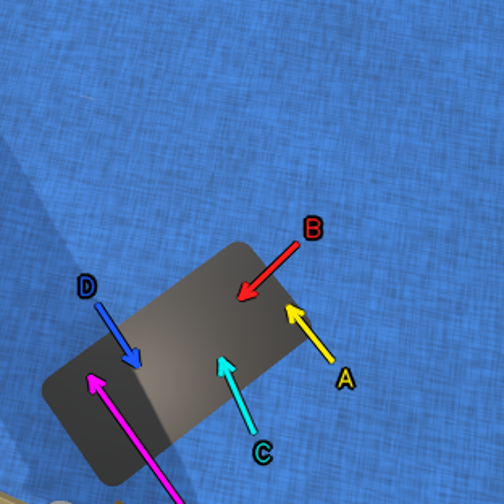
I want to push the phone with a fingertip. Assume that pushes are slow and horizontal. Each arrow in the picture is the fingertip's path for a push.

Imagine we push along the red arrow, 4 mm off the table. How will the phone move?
It slides along with almost no turn.
